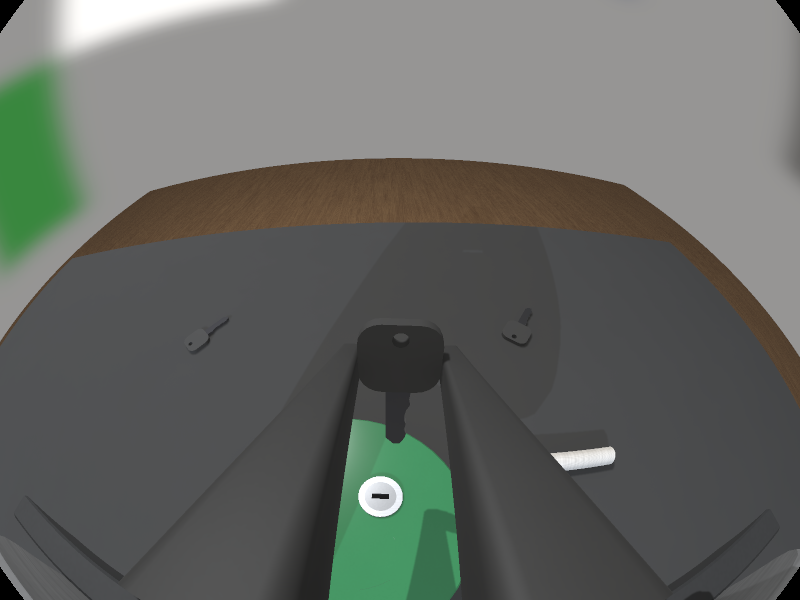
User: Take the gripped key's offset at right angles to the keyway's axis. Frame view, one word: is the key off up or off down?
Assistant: up
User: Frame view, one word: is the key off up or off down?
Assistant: up
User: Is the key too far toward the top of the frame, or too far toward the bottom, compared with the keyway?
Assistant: Too far toward the top
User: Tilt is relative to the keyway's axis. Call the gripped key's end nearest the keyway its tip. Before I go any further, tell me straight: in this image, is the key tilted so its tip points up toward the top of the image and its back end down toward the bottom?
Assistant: No
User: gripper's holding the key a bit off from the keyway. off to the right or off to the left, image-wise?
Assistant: to the right
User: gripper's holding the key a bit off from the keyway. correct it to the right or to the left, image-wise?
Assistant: to the left
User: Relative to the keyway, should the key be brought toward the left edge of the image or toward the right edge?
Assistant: It should be brought toward the left edge.
